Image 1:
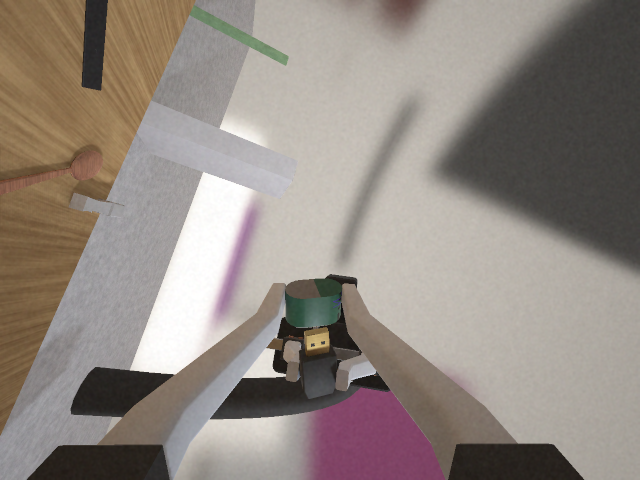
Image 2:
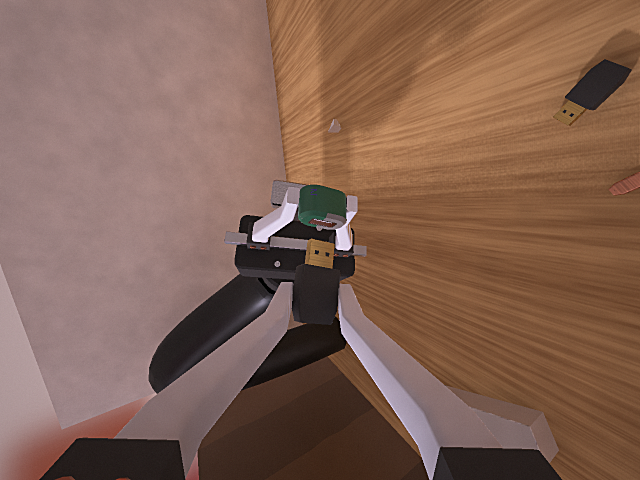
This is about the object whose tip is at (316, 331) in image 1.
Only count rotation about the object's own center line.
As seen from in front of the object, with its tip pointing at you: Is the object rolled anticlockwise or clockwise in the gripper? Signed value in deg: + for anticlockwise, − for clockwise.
24.9
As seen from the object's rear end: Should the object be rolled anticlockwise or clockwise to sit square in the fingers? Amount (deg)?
anticlockwise, 24.9°
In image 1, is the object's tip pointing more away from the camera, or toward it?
toward
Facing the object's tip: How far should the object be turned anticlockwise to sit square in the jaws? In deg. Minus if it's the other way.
-24.9
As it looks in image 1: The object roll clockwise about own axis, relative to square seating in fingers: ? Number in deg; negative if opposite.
-24.9
